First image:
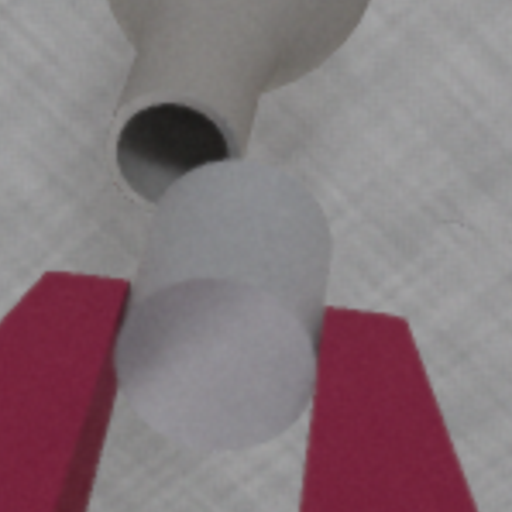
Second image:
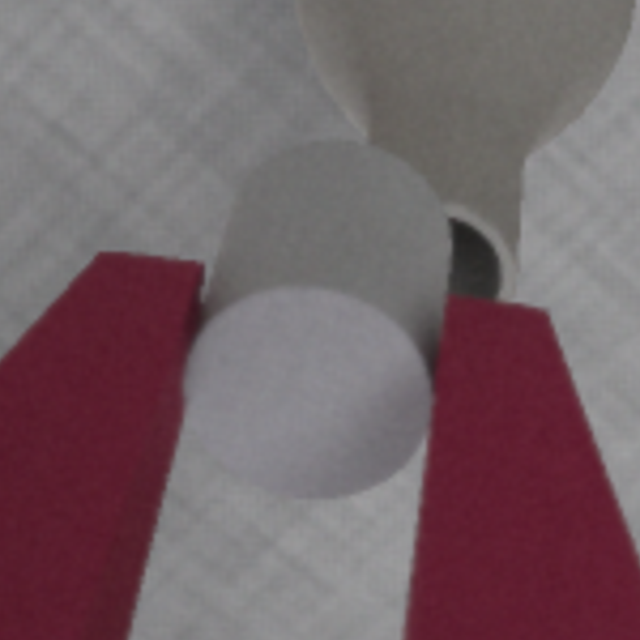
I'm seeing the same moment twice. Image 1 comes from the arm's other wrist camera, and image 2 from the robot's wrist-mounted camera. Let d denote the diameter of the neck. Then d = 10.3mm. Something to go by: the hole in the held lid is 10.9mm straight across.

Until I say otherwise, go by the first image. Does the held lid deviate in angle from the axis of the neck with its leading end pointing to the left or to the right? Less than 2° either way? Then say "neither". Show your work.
Leading end at (240, 242)
10 mm back along its center line: (227, 309)
If it were straight, that would be at (225, 308)
The difference has a component of 1.9 px to the right
At about 14.38 px/mm, that's 1.9 / 14.38 = 0.1 mm
Its tail end leans asin(0.1 / 10) = 1° that way, so its leading end points to the left
Answer: neither
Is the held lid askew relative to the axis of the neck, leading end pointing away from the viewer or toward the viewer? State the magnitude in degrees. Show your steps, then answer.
If it were straight, the held lid would be seen about 28° from end-on
It's seen about 28° from end-on
Its tail end leans 28 - 28 = 0°
Answer: 0°
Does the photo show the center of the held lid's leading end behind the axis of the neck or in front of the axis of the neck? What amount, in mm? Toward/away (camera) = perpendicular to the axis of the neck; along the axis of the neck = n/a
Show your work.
The first image: leading end at (240, 242), neck at (172, 156)
The second image: leading end at (339, 239), neck at (434, 275)
Let g be the gap along the axis, d the offset away from the first image's camera, and s the offset to the right in the first image
s ≈ 6.5 mm
In the first image it looks 4.3 mm out along the axis: 0.45 g + 0.89 d - 0.04 s = 4.3
In the second image it looks -1.5 mm out along the axis: 0.49 g - 0.86 d - 0.15 s = -1.5
Solving: g = 4.2 mm, d = 3.0 mm
Answer: 3.0 mm behind
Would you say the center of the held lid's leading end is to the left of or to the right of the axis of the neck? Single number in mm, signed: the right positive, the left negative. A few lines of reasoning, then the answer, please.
Leading end at (240, 242), neck at (172, 156)
Gap along the axis ≈ 4.3 mm
Pushed straight on, it lands at (247, 215)
Its miss has a component of 87.2 px to the right
Scale that way ≈ 13.44 px/mm
Offset = 87.2 / 13.44 = 6.5 mm
Answer: +6.5
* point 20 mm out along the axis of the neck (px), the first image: (132, 286)
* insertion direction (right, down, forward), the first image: [0.07, -0.57, 0.82]
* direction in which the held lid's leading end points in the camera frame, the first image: [0.05, -0.58, 0.81]
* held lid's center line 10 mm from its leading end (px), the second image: (322, 324)
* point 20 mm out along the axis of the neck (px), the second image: (415, 451)
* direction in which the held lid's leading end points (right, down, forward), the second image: [0.05, -0.58, 0.81]
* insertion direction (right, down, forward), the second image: [0.04, -0.58, 0.81]
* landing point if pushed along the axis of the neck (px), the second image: (345, 206)
